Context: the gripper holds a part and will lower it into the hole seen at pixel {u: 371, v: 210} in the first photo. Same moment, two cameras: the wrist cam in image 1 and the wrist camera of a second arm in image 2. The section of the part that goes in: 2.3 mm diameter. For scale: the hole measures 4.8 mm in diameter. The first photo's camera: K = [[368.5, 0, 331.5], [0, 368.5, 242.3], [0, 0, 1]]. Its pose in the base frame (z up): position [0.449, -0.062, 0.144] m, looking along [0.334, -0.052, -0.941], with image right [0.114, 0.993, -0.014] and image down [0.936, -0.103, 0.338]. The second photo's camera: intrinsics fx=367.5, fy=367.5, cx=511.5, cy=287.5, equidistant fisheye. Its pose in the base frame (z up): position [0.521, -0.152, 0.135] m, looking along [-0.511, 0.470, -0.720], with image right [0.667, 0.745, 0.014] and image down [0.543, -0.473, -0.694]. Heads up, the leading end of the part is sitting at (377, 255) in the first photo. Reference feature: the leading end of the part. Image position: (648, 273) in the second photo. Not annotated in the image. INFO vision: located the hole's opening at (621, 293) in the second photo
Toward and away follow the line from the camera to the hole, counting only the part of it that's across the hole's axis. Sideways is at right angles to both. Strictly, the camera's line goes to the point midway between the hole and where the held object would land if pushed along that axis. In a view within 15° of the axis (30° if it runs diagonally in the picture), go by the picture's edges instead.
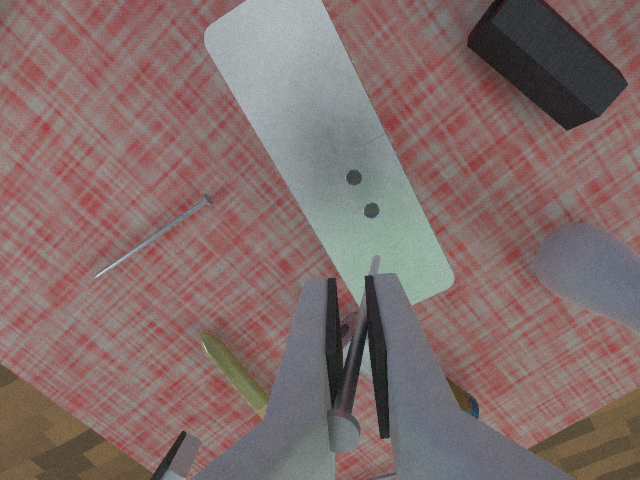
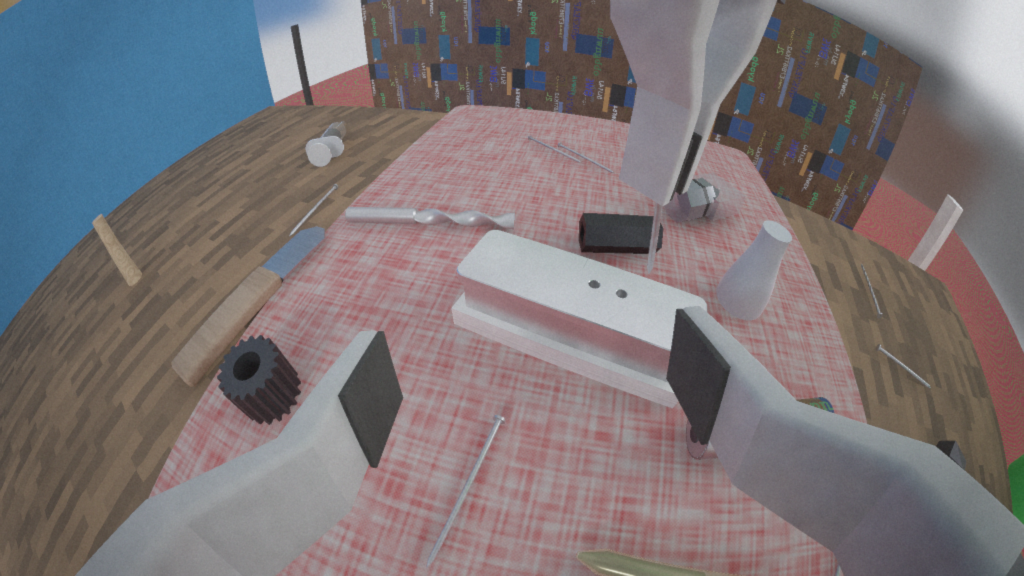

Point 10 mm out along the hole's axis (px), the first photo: (374, 219)
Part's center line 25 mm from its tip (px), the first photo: (369, 292)
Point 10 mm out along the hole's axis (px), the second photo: (627, 275)
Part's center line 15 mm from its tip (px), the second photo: (653, 242)
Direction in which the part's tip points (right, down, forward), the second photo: [0.16, 0.64, 0.75]
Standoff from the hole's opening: 17 mm
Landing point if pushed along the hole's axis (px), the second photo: (636, 305)
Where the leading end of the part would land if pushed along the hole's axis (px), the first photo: (372, 235)

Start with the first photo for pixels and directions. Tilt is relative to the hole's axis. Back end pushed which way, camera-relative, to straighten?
Away from the camera.

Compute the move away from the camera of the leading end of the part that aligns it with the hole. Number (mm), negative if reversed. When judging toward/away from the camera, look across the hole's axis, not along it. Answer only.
-8

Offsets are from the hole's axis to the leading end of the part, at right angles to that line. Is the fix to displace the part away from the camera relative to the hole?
No

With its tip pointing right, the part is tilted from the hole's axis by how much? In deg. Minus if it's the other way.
9

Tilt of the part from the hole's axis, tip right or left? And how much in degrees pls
9° right

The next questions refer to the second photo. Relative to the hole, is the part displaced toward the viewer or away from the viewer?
Toward the viewer

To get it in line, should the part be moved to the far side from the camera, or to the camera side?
To the far side from the camera, 3 mm.

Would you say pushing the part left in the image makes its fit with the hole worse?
No

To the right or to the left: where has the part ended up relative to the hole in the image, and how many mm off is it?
To the right, 7 mm
